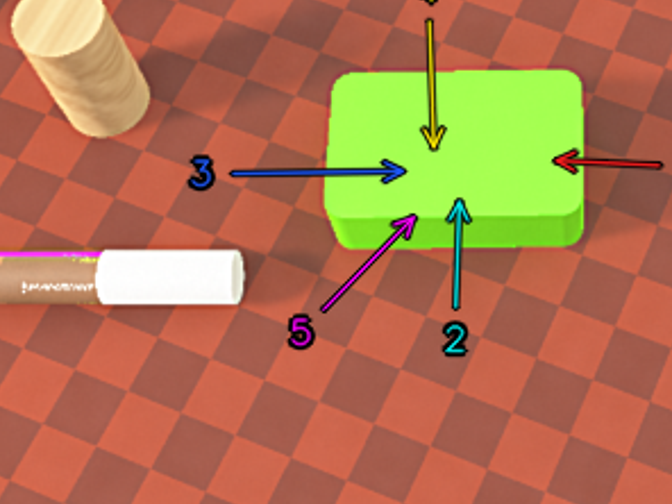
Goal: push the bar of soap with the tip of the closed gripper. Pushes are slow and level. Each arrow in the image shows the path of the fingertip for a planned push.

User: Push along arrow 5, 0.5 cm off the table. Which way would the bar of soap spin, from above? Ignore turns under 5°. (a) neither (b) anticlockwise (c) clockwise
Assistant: c
